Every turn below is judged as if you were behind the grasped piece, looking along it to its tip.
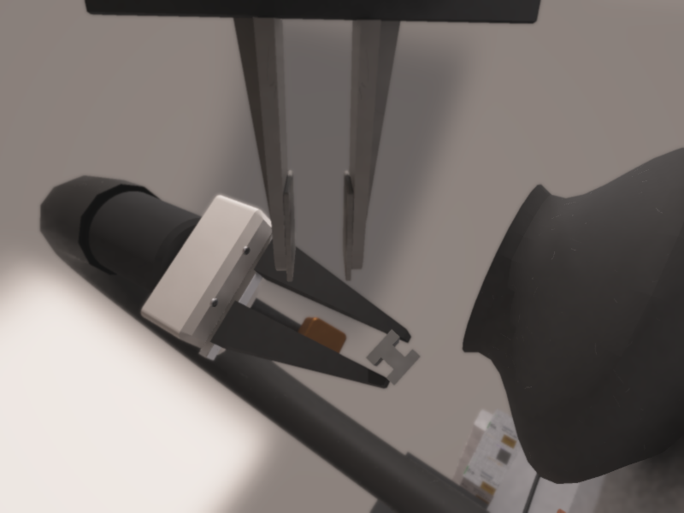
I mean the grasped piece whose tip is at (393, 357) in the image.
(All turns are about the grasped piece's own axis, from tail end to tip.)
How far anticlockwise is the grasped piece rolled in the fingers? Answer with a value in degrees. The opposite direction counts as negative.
+16

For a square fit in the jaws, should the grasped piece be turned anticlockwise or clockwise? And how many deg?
16 deg clockwise

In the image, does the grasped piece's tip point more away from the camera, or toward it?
toward
